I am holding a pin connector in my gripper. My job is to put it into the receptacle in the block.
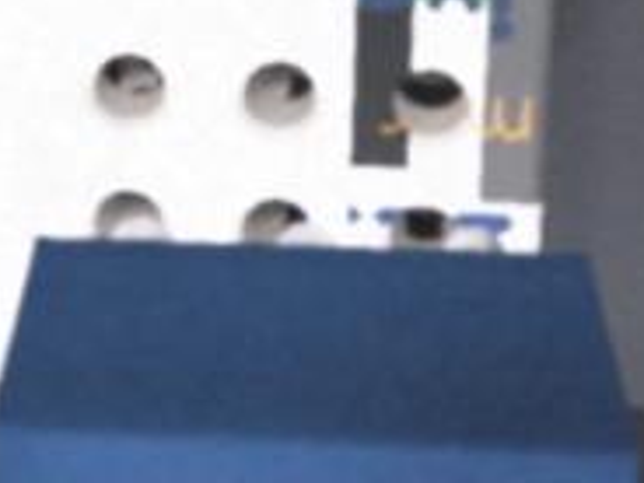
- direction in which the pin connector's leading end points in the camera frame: [0.02, -0.20, 0.98]
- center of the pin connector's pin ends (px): (305, 329)
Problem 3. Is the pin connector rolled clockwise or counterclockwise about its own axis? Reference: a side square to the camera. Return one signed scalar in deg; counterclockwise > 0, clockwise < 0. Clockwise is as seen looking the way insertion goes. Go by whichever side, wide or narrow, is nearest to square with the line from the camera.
-2
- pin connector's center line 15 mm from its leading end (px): (305, 433)
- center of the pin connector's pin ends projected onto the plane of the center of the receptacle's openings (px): (317, 207)
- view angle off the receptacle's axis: 28°
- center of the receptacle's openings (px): (277, 167)
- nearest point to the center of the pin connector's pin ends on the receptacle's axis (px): (261, 285)
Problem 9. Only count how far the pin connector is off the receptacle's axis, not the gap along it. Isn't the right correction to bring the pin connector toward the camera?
Yes
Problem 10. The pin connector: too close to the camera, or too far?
Too far
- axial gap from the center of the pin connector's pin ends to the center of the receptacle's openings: 18.3 mm
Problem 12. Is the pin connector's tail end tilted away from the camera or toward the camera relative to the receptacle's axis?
toward
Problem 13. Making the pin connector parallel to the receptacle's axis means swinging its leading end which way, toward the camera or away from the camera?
toward
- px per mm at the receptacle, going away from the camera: 11.3
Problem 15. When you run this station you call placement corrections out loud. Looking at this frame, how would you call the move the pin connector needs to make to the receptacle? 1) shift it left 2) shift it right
1
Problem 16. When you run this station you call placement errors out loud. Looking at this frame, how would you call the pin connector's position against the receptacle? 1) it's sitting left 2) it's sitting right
2
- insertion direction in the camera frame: [0.08, -0.27, 0.96]
